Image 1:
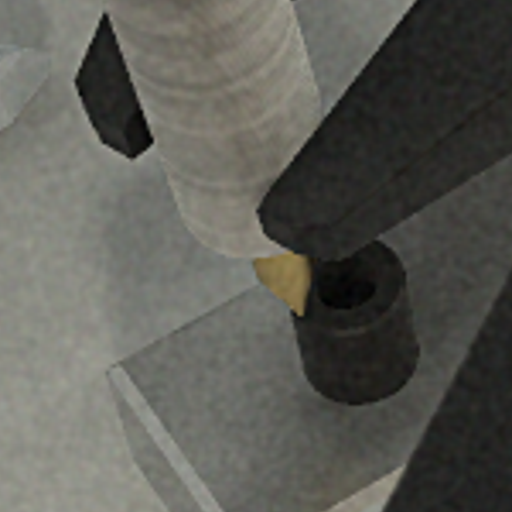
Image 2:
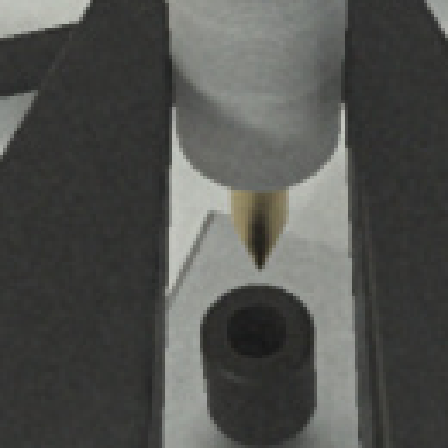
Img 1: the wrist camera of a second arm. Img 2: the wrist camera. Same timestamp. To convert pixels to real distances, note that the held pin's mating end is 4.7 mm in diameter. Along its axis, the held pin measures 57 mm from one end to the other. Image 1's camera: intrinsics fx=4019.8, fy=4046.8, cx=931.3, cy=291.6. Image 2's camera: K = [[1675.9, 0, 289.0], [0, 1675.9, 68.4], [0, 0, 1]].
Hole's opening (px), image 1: (345, 282)
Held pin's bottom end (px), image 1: (300, 311)
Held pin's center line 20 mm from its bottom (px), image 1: (254, 171)
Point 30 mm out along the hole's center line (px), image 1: (300, 60)
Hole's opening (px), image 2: (256, 330)
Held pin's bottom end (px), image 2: (259, 266)
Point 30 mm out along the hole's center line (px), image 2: (239, 100)
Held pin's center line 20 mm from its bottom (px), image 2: (258, 107)
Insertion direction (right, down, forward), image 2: [0.02, 0.64, 0.77]
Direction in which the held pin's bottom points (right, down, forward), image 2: [-0.01, 0.67, 0.74]
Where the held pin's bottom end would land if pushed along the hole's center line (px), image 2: (260, 279)
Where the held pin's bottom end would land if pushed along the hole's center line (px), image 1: (303, 324)
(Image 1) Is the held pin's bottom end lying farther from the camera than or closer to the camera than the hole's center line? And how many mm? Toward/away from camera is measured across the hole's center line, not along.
3.1 mm closer
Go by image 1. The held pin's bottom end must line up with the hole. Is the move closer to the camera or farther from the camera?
Farther
